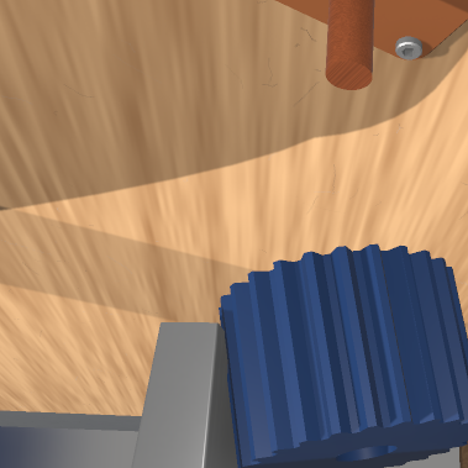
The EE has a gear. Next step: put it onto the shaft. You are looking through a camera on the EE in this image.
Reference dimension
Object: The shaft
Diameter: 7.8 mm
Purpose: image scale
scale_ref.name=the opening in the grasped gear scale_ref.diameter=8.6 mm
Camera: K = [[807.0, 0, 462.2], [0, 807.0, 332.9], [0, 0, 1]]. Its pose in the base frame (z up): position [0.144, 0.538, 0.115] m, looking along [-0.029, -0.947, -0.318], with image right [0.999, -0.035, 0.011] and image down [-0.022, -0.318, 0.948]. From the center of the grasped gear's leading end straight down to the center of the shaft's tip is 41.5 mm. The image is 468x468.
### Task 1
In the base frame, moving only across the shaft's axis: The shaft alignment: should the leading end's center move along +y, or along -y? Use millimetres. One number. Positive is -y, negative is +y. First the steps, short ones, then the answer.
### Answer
Move right ≈ 0.1 mm, along [0.98, -0.19, 0.00]
Move farther from the camera ≈ 5.0 mm, along [-0.19, -0.98, 0.00]
y: 0.1 × -0.19 + 5.0 × -0.98 = -4.9 mm
Answer: 4.9

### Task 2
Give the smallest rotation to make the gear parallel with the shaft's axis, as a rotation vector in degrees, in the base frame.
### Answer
[-1, -11, 0]

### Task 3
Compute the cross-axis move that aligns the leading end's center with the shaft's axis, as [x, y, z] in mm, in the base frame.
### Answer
[-0.9, -4.9, 0.0]

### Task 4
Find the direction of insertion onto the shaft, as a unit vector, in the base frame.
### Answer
[0.00, 0.00, -1.00]

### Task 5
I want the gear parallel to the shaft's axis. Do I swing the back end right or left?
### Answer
Left

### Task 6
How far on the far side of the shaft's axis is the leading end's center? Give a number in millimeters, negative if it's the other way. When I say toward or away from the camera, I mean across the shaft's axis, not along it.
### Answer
-5.0

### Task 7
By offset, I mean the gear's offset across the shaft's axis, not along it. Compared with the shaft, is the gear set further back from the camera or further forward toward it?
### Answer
Further forward

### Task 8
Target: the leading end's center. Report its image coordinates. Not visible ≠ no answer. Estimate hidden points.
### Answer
(339, 296)

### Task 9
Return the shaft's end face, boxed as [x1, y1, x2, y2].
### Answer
[325, 61, 372, 90]

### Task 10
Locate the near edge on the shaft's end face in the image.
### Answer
(349, 61)

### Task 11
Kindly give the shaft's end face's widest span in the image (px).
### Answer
47 px

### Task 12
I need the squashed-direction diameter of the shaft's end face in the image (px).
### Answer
28 px

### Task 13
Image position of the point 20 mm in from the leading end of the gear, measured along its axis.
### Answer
(361, 429)

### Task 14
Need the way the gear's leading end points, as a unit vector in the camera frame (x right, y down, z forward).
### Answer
[-0.20, -0.93, 0.29]

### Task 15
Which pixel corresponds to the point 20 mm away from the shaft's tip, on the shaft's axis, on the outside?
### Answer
(344, 181)

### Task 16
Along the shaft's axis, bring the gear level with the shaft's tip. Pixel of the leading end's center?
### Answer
(349, 57)
